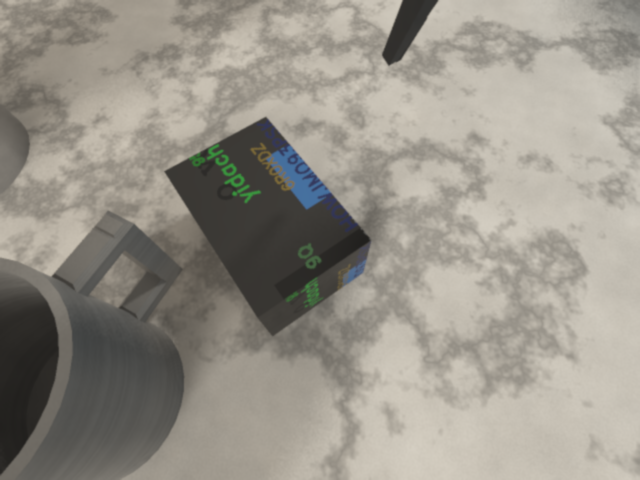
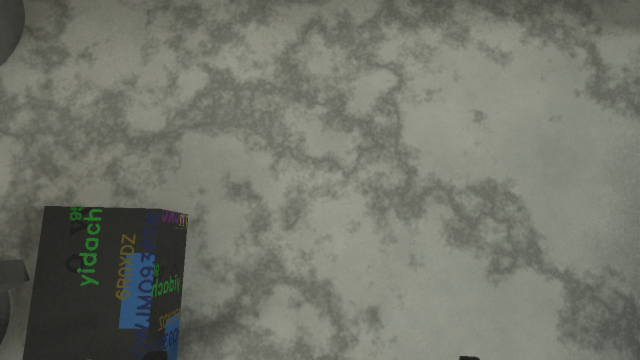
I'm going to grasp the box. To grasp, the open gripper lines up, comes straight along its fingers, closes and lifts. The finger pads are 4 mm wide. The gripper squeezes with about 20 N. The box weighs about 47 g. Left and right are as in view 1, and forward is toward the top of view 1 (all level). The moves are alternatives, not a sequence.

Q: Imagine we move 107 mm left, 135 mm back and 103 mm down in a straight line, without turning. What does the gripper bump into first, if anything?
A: The box

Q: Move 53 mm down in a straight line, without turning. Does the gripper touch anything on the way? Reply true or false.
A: false

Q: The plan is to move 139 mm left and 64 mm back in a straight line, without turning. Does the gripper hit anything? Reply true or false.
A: false

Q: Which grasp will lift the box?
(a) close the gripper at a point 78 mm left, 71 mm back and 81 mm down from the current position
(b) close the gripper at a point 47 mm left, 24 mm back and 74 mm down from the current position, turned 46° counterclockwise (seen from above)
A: (a)

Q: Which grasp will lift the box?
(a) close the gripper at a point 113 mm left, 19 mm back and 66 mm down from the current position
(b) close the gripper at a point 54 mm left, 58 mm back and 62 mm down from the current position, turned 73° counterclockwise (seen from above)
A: (a)
